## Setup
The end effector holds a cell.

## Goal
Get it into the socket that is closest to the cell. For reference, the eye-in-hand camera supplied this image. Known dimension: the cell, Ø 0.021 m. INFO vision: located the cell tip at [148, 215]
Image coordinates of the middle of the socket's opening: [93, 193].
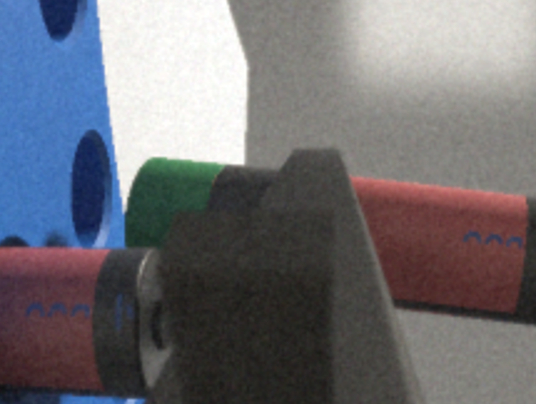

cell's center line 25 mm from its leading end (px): [284, 231]
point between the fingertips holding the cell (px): [318, 218]
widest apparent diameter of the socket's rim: 113 px
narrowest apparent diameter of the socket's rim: 37 px
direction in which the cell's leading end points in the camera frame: [-0.99, -0.12, 0.12]
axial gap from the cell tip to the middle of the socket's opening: 13.2 mm
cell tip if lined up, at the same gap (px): [159, 192]
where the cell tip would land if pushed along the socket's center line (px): [79, 215]

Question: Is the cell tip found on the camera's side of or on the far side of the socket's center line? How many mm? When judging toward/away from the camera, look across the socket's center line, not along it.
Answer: 7.9 mm to the camera's side

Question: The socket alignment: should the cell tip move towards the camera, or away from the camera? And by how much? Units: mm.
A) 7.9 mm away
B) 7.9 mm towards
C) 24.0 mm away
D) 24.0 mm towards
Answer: A

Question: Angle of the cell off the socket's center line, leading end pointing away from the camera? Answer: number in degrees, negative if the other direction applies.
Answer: 8.3

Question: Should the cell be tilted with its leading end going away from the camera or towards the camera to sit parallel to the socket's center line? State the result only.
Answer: towards

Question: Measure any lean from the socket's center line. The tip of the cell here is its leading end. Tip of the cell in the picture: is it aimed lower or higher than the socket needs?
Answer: higher

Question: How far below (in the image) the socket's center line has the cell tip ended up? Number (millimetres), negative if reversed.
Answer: 4.2
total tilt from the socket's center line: 10.4°
